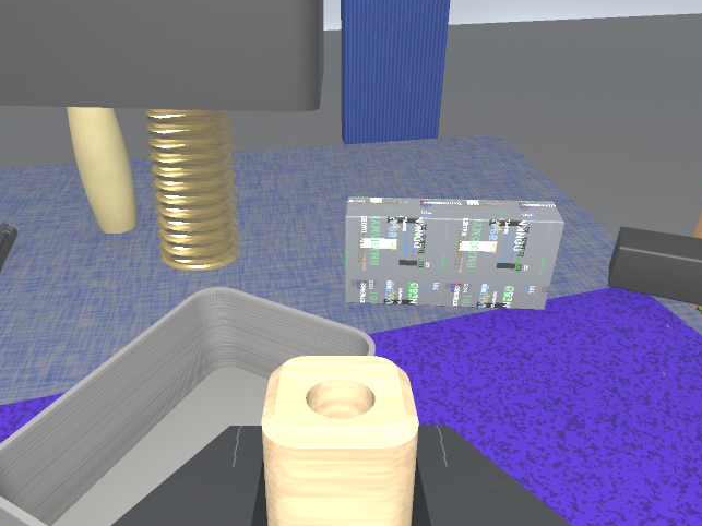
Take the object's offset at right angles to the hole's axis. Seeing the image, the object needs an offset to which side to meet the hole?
The right
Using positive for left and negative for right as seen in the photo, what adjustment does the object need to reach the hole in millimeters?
-19 mm
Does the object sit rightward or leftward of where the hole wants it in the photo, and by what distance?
Leftward, 19 mm
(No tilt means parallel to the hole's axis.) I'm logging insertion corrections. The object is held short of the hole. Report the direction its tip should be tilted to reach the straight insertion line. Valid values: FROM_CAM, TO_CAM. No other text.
TO_CAM
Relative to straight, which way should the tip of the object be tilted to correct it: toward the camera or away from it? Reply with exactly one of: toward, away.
toward
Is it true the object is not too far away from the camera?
Yes
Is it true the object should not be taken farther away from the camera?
No
